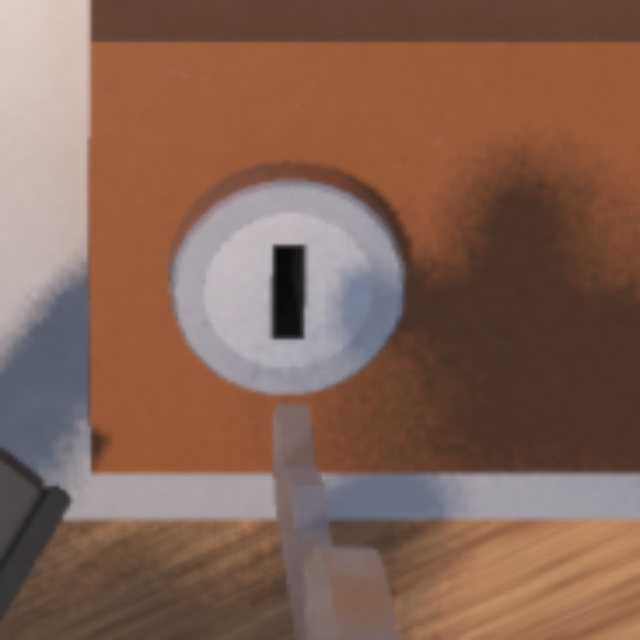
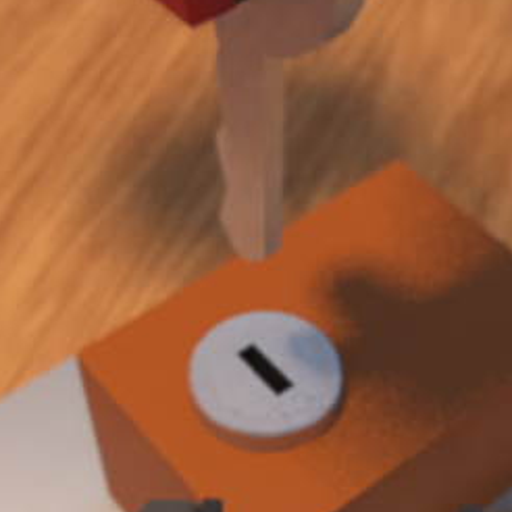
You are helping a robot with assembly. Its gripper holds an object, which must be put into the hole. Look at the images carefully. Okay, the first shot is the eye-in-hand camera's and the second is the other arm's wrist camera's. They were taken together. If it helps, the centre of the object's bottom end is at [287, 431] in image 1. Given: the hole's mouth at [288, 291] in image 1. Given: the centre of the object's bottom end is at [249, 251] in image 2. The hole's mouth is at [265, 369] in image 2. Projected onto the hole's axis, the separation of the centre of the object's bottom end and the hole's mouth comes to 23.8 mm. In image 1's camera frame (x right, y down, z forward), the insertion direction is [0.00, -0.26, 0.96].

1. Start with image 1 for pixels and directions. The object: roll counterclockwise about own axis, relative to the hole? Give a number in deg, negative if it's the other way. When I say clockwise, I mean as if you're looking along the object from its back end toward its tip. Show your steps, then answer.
Across its tip, its midline runs from [272, 431] to [303, 431]
Matched to the hole, that would run from [272, 431] to [303, 431]
So it's rolled about 0°
=> 0
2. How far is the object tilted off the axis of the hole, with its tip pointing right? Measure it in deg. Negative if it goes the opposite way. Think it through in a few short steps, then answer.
Tip at [287, 431]
20 mm back along its center line: [314, 581]
If it were straight, that would be at [314, 581]
The difference has a component of 0.0 px right
At about 15.26 px/mm, that's 0.0 / 15.26 = 0.0 mm
Its back end leans asin(0.0 / 20) = 0° that way
=> 0
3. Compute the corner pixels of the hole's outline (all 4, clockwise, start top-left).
[272, 243], [306, 243], [304, 338], [270, 338]
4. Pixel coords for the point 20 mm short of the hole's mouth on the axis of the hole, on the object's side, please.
[311, 406]
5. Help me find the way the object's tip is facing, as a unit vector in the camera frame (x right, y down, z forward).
[0.00, -0.26, 0.96]
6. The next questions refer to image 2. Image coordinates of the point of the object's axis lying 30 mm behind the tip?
[245, 16]
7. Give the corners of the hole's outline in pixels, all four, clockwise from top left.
[235, 354], [252, 343], [295, 385], [277, 397]
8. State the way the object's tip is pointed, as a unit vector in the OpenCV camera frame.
[0.04, 0.58, 0.81]
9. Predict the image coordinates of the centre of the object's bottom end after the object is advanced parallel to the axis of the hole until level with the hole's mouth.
[251, 377]
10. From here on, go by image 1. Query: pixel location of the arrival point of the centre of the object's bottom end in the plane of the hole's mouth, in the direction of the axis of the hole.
[262, 290]
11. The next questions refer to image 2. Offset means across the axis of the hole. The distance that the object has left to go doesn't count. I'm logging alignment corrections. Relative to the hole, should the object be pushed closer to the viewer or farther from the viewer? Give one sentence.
It should be pushed farther from the viewer.
